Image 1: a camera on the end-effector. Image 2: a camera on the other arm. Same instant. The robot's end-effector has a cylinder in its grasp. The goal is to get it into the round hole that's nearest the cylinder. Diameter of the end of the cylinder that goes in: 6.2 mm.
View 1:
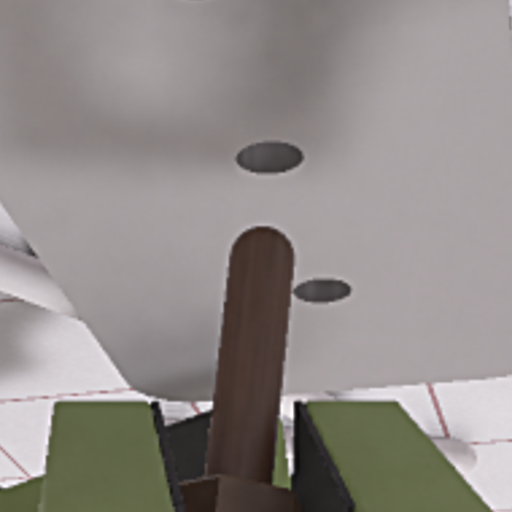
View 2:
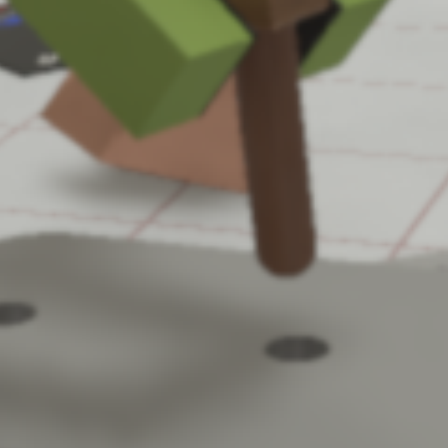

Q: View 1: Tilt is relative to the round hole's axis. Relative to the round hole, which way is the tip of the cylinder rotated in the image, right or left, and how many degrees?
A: Right, 7 degrees
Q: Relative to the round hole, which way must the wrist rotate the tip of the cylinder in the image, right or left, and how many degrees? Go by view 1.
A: Left, 7 degrees
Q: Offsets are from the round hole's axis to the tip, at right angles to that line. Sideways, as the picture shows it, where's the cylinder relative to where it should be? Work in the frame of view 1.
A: Too far left
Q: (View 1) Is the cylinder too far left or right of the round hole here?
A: left
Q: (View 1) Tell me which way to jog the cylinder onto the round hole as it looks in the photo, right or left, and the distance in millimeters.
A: Right, 0.6 millimeters
